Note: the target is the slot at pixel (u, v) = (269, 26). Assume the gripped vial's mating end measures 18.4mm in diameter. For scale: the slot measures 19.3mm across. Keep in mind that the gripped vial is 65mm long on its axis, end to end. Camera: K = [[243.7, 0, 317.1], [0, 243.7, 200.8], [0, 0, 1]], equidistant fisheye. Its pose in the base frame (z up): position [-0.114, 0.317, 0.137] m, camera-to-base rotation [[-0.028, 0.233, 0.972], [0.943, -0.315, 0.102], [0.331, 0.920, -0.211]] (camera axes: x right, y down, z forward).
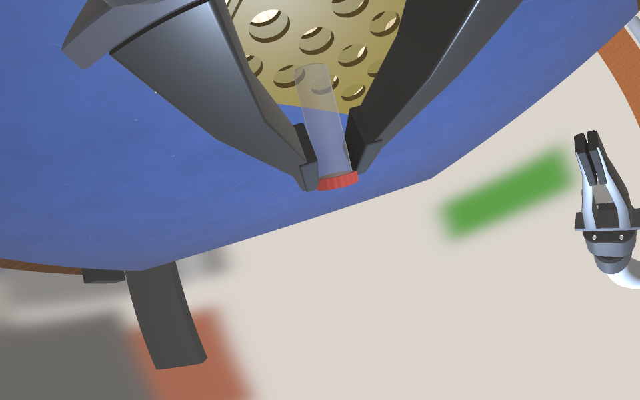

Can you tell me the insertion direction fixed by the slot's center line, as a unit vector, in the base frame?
[0.00, 0.00, -1.00]
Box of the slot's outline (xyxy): [248, 9, 290, 42]
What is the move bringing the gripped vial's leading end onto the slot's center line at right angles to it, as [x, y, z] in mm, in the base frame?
[-29.1, -16.7, 0.0]
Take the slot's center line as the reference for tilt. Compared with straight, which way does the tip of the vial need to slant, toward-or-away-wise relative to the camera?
Away from the camera
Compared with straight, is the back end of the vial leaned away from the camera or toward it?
Away from the camera
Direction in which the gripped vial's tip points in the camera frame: [-0.23, -0.95, -0.19]
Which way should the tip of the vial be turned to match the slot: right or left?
Left
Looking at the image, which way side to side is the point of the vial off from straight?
Right
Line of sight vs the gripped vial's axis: 71°
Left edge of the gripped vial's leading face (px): (294, 73)
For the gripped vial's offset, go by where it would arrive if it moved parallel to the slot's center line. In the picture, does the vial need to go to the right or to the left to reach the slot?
It needs to go to the left.
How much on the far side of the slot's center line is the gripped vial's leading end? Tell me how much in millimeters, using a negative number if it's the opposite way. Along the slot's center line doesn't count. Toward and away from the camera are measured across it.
32
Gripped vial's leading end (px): (309, 69)
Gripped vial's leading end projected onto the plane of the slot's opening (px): (305, 61)
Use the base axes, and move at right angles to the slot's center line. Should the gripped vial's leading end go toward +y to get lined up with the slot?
No
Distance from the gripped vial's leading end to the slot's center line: 34 mm
